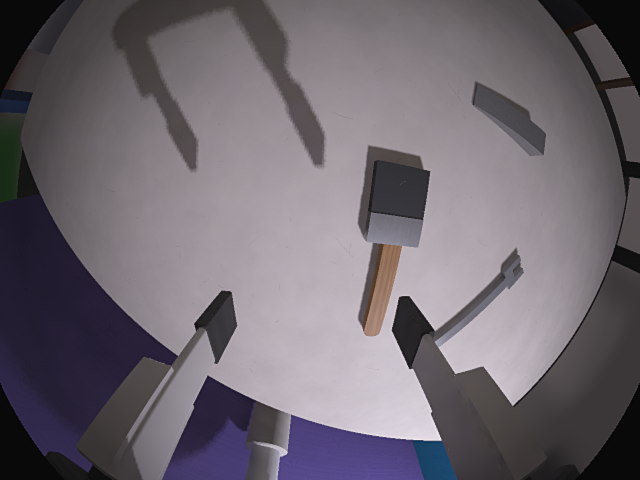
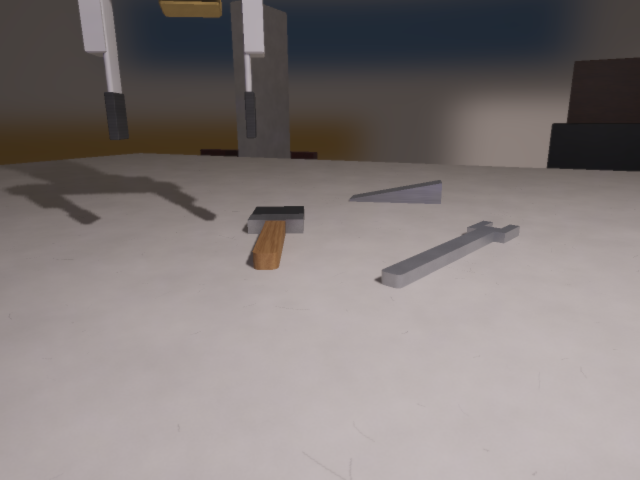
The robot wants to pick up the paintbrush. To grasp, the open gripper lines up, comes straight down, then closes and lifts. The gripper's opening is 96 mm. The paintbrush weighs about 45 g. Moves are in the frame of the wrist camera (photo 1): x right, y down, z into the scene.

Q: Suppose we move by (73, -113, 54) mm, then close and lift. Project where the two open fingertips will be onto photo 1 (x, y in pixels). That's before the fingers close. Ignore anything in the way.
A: (345, 155) and (444, 167)

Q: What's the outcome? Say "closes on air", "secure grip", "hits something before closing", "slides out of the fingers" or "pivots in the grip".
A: secure grip
